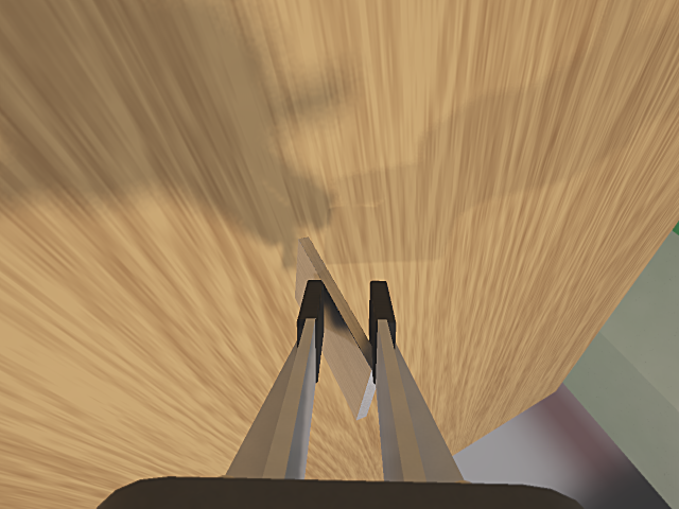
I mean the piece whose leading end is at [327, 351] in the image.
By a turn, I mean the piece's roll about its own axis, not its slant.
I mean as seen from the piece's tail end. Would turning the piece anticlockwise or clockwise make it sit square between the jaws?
Clockwise
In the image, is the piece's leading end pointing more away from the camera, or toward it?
Away
